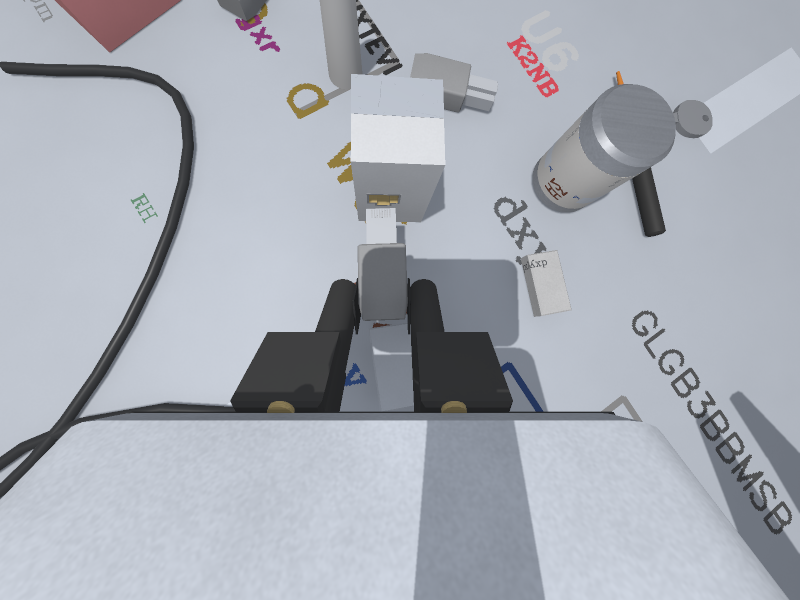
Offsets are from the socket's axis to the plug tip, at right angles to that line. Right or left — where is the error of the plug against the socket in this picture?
Left
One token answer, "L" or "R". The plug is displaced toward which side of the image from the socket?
L
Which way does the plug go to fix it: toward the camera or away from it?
Away from the camera, 2 mm.
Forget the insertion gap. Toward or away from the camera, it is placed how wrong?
Too much toward the camera
